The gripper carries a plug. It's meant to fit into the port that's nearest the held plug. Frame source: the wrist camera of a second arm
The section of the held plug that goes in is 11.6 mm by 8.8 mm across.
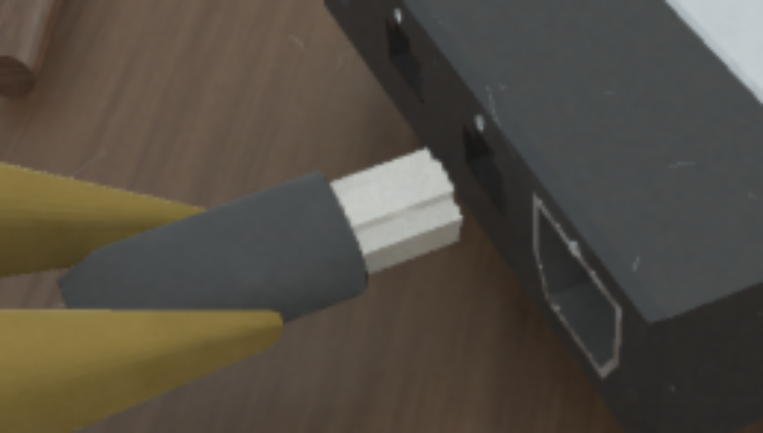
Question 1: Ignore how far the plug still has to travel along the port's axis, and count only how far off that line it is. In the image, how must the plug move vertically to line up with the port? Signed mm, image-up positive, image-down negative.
+1 mm

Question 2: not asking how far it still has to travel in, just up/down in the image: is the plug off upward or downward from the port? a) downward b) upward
a

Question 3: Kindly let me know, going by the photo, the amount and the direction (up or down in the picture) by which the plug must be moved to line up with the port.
Up, 1 mm
